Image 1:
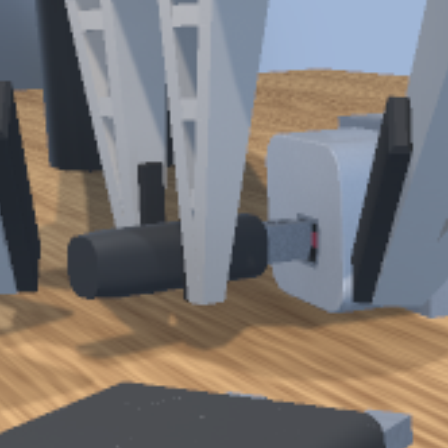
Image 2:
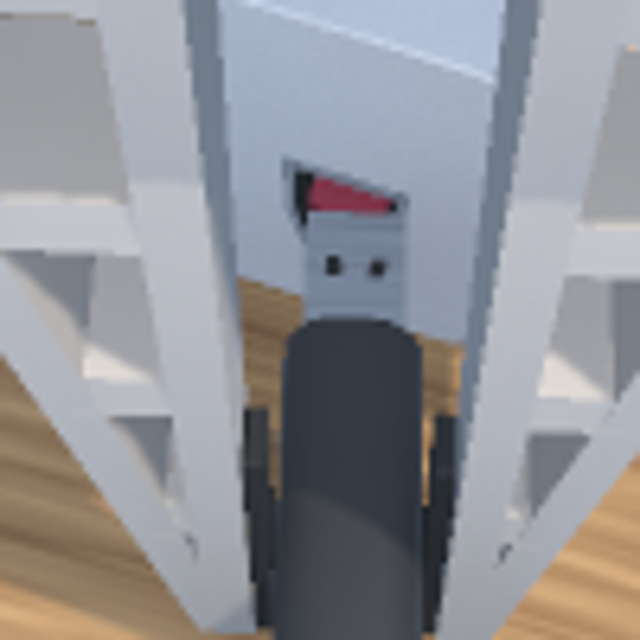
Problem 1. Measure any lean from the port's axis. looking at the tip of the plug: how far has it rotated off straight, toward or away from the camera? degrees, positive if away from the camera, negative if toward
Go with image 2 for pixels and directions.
+6°
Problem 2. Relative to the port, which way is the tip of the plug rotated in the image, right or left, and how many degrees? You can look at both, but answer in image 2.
Left, 16 degrees
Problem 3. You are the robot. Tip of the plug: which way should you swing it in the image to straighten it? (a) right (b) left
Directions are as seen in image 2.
a
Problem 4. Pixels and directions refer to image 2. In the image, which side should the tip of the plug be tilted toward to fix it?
Right
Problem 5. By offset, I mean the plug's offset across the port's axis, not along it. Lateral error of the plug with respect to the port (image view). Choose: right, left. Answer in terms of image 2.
Right
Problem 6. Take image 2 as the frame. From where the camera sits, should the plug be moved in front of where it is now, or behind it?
behind
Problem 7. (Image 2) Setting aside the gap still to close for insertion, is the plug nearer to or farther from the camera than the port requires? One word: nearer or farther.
nearer
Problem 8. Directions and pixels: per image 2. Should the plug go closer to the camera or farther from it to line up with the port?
Farther
